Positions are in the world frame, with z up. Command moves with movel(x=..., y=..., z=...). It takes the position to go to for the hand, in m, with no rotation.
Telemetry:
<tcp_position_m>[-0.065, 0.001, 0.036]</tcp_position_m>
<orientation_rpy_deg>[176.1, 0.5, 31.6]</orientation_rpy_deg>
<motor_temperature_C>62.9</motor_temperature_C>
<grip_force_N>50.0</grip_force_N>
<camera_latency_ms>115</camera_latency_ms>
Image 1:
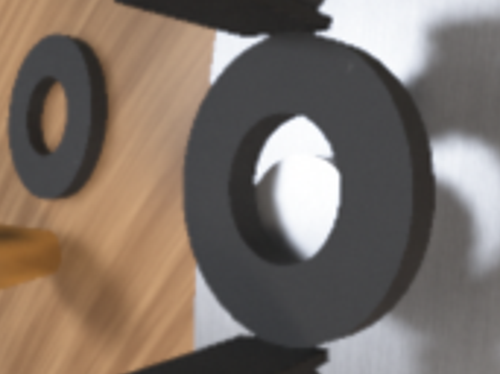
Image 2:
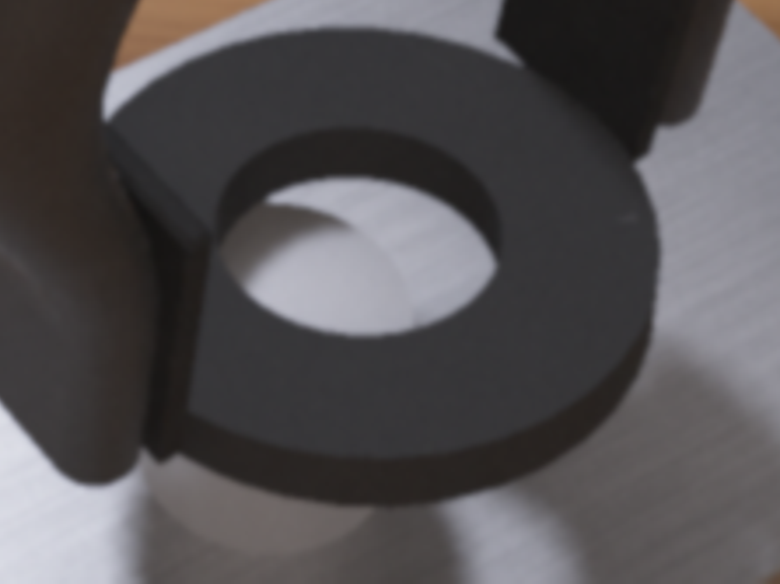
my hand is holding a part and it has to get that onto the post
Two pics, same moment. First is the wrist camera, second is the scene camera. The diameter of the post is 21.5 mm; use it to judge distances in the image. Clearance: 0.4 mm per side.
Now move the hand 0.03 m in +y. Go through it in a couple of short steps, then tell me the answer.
Now at [-0.065, 0.001, 0.036]
Move by [0.000, 0.030, 0.000]
x: -0.065 + 0.000 = -0.065
y: 0.001 + 0.030 = 0.031
z: 0.036 + 0.000 = 0.036
=> movel(x=-0.065, y=0.031, z=0.036)

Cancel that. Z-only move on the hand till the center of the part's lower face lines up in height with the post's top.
movel(x=-0.065, y=0.001, z=0.033)
